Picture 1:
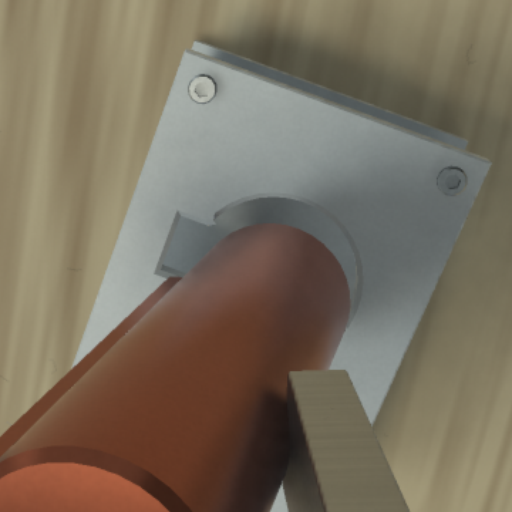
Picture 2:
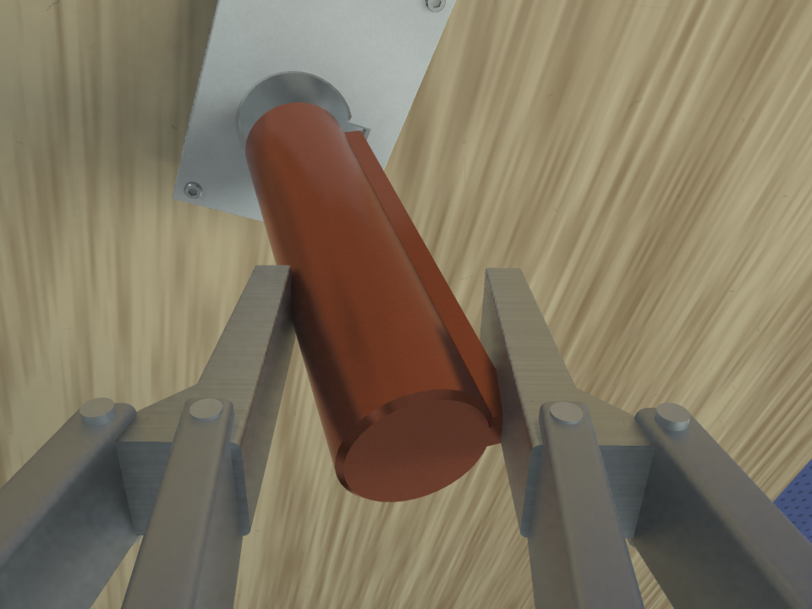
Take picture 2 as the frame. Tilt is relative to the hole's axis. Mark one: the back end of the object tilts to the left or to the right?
right
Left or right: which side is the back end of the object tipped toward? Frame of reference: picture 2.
Right
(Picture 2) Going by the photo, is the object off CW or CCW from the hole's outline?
It's off 20.9° CCW.
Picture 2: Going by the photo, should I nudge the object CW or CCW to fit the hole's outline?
Nudge it 20.9° CW.
